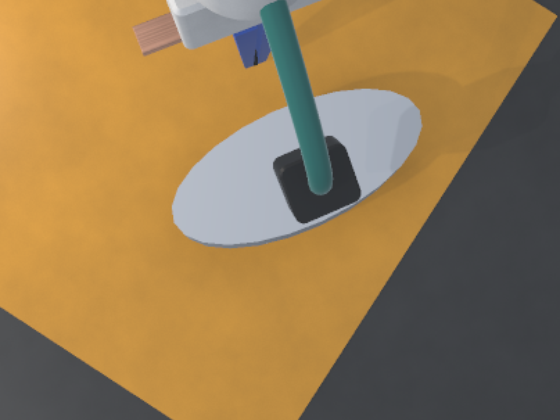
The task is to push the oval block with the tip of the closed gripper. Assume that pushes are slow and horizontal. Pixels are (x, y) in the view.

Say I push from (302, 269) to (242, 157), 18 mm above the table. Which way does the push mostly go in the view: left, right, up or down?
up

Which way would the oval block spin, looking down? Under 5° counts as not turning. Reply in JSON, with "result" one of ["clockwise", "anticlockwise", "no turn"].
{"result": "clockwise"}
